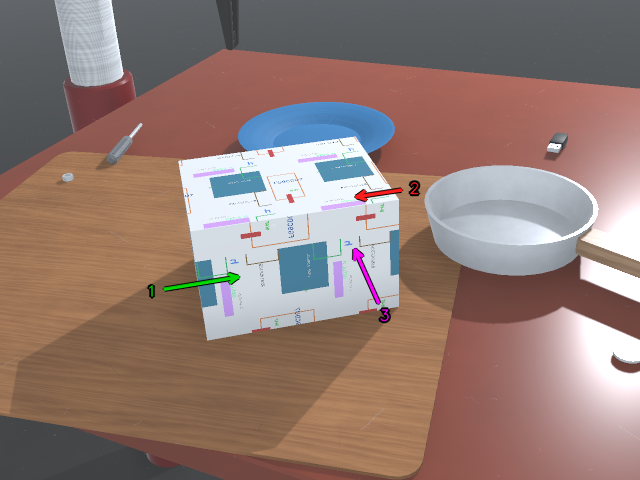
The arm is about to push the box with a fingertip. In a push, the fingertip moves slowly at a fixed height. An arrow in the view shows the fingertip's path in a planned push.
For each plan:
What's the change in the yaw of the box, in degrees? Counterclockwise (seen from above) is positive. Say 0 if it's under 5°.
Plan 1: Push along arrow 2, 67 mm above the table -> 0
